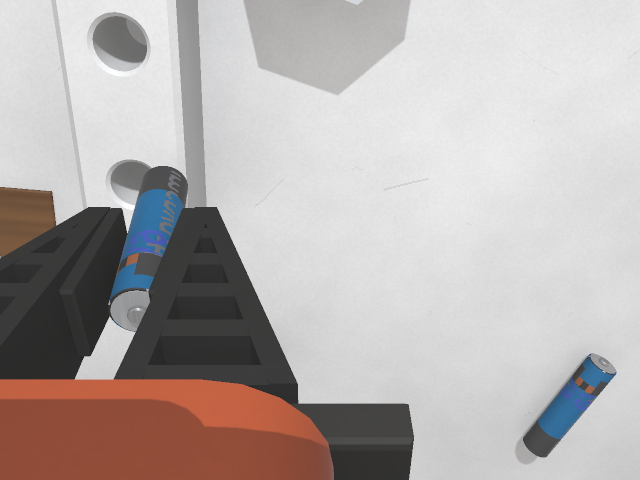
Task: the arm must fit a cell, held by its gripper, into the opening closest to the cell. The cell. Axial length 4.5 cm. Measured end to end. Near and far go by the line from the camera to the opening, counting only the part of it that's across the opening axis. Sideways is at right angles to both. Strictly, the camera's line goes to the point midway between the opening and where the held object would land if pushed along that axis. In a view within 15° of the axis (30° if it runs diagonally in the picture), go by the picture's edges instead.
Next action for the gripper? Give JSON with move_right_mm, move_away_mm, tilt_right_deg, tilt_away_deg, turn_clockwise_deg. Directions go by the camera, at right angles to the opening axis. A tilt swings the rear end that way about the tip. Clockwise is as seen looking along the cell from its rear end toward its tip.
{"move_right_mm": -6.2, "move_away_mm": 6.6, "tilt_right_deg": -8, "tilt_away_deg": -3, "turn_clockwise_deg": 0}
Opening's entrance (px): (133, 185)
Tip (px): (165, 184)
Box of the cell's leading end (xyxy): [143, 165, 187, 203]
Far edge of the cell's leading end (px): (155, 200)
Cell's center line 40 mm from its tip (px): (141, 297)
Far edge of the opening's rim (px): (123, 203)
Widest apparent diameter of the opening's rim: 50 px
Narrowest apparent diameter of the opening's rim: 42 px
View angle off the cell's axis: 31.0 degrees
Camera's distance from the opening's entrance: 15.2 cm
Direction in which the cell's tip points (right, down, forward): [-0.11, -0.58, 0.81]
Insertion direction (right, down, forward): [-0.02, -0.48, 0.88]
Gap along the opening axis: 4.6 mm
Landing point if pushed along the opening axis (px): (169, 177)
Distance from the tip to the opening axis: 9.0 mm
